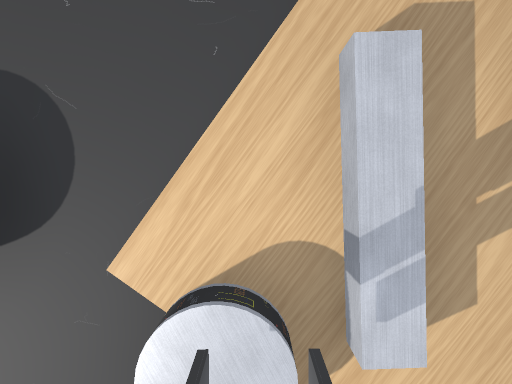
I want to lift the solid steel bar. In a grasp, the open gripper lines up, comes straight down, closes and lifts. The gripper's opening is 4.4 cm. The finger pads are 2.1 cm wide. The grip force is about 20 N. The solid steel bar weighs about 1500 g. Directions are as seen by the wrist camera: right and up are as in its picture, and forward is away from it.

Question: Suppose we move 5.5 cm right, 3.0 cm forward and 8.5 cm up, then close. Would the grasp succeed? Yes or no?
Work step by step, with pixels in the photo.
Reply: Open fingertips: (320, 181) and (402, 181)
Their height above the table: 2.5 cm
Way in: a finger hits the solid steel bar at (410, 161).
Answer: No

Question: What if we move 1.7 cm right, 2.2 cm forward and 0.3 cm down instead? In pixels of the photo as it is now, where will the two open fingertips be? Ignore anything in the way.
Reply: (248, 353) and (335, 353)

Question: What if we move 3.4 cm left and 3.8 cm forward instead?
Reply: (158, 334) and (237, 334)

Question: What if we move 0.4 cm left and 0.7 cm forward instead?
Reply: (201, 363) and (296, 363)

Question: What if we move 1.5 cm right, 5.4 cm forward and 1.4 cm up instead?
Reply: (246, 299) and (318, 298)

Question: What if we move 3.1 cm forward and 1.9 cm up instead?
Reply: (217, 304) and (299, 303)
